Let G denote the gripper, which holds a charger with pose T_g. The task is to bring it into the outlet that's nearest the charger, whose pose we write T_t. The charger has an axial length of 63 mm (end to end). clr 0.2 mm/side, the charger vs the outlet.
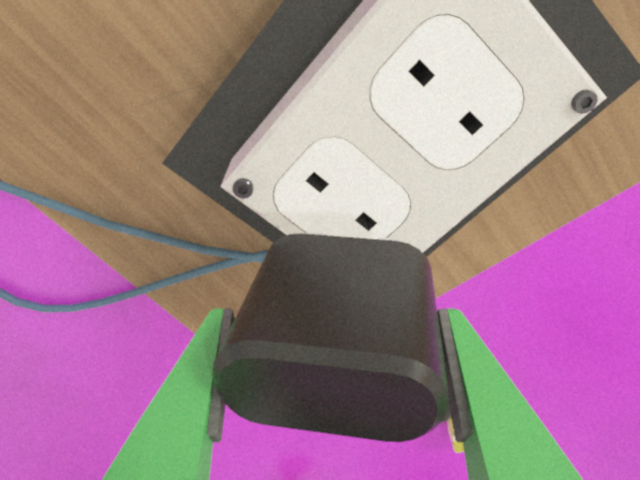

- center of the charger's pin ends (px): x=351, y=240
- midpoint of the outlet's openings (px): x=342, y=202
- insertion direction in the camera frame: [0.00, -0.51, 0.86]
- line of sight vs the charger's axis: 28.8 degrees
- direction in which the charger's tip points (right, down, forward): [0.16, -0.46, 0.87]
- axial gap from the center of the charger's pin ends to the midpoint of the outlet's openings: 15.1 mm
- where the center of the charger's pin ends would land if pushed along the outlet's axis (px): x=348, y=216

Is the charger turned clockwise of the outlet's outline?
No.

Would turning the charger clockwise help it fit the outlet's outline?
Yes.

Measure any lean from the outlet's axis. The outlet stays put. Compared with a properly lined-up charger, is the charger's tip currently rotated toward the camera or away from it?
The tip is rotated 4.3° away from the camera.

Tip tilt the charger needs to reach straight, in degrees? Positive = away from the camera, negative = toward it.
-4.3°

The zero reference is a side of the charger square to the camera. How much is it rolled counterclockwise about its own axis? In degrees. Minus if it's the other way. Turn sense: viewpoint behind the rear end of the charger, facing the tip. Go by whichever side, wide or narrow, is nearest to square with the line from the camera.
+5.9

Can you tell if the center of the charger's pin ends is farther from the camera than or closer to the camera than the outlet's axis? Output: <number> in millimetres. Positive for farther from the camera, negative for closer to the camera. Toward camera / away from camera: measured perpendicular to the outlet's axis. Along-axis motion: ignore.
+5.7

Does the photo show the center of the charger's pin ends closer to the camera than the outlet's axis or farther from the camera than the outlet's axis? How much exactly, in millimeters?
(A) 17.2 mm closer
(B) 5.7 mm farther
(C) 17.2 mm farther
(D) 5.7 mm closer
B

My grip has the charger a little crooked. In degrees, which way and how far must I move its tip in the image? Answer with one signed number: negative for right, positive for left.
8.4°

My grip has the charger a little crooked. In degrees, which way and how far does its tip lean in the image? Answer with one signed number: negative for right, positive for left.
-8.4°
